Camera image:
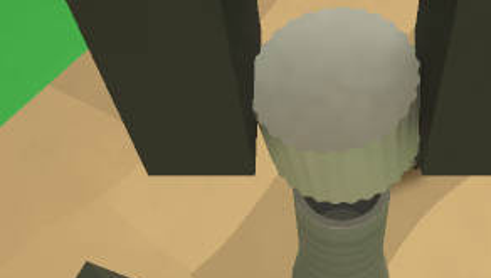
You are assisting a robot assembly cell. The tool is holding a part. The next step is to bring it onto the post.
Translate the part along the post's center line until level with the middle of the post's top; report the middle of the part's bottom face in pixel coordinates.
(343, 180)
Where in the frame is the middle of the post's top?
(341, 184)
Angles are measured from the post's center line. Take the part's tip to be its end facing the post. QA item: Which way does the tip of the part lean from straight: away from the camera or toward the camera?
The tip leans 2° away from the camera.
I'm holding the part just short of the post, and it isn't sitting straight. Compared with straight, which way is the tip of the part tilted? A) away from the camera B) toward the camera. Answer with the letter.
A
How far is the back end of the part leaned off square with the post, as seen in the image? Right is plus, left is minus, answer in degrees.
-7°
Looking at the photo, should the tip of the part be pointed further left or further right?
It should be pointed further left.
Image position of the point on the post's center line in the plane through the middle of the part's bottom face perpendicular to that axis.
(342, 140)
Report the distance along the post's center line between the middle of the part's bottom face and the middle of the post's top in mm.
11.2 mm
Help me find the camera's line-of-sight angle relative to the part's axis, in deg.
33
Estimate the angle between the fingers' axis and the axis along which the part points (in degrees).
7
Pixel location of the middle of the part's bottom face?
(343, 135)
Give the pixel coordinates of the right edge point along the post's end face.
(391, 185)
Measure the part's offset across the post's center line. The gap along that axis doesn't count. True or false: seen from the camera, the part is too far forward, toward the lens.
False
